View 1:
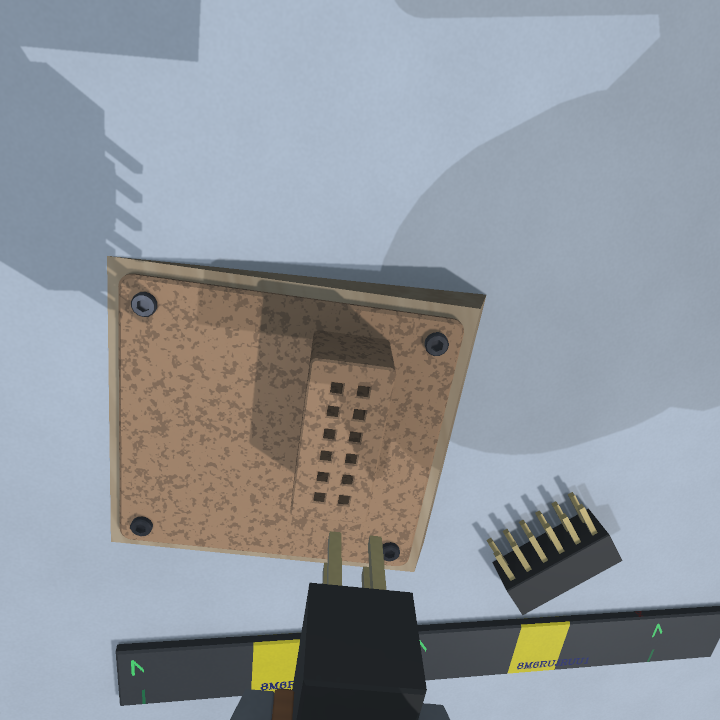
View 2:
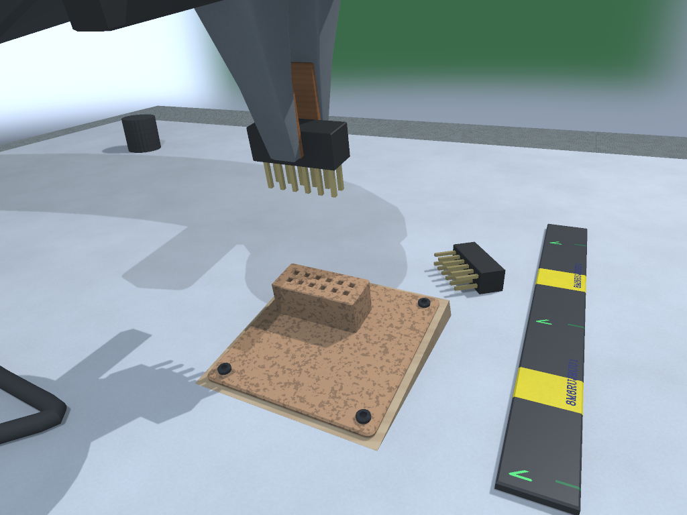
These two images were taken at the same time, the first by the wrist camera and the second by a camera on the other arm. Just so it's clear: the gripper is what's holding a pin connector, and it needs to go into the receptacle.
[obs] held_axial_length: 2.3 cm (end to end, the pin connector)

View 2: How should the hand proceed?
It's lined up and straight, so guide it straight in.
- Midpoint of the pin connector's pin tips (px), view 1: (340, 612)
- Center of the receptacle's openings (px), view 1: (340, 447)
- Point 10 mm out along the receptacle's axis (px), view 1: (340, 476)
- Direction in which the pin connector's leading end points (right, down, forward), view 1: [-0.03, -0.40, 0.91]
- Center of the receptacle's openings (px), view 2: (319, 282)
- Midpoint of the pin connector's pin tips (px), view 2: (305, 188)
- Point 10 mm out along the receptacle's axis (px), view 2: (316, 261)
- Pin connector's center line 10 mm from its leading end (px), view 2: (301, 161)
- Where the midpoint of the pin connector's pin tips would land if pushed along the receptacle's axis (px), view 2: (319, 282)
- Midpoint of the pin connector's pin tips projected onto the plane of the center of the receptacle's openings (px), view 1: (340, 447)
